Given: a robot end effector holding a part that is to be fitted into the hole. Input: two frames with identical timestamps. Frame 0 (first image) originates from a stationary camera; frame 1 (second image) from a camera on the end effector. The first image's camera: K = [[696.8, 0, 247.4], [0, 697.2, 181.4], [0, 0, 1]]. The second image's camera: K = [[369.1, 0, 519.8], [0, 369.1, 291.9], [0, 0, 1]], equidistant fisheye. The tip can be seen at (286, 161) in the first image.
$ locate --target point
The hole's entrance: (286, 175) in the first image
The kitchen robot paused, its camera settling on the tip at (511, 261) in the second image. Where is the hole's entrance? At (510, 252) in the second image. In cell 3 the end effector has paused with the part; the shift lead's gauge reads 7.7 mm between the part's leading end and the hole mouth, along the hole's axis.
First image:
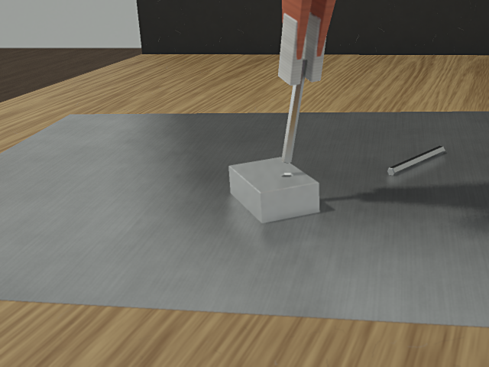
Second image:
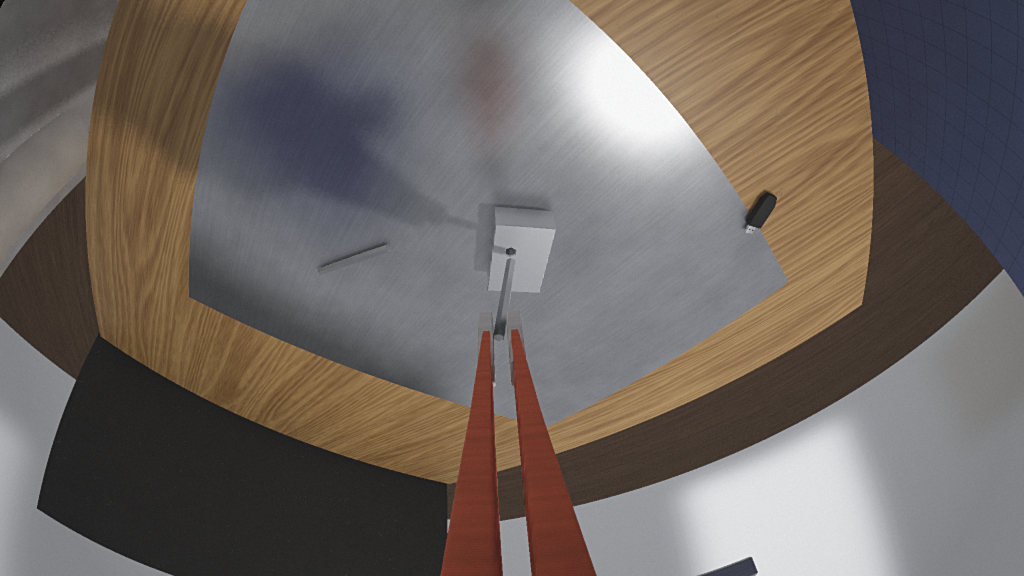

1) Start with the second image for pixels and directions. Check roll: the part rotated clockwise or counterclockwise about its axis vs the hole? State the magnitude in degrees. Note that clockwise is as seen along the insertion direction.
Hard to tell from this view: probably between 5° clockwise and 28° counterclockwise. A closer look or another angle would help.
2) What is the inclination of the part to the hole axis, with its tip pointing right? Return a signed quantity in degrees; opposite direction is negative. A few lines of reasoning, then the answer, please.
Tip at (511, 261)
50 mm back along its center line: (500, 326)
If it were straight, that would be at (517, 334)
The difference has a component of 16.3 px left
At about 2.18 px/mm, that's 16.3 / 2.18 = 7.5 mm
Its tail end leans asin(7.5 / 50) = 9° that way, so its tip points right
Answer: 9
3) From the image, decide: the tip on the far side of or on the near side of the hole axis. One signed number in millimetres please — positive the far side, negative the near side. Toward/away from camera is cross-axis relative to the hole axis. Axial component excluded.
0.0
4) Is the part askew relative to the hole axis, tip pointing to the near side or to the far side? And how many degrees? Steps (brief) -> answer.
Tip at (511, 261)
50 mm back along its center line: (500, 326)
If it were straight, that would be at (517, 334)
The difference has a component of 7.7 px to the near side
At about 1.31 px/mm, that's 7.7 / 1.31 = 5.9 mm
Its tail end leans asin(5.9 / 50) = 7° that way, so its tip points to the far side
Answer: far side, 7°
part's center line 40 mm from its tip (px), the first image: (297, 90)
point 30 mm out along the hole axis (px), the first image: (284, 122)
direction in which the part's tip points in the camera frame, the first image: [-0.13, 0.93, 0.35]
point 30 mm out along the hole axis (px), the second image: (513, 290)
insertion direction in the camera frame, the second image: [-0.08, -0.73, 0.68]
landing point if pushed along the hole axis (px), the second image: (510, 252)
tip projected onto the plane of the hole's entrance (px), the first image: (286, 175)
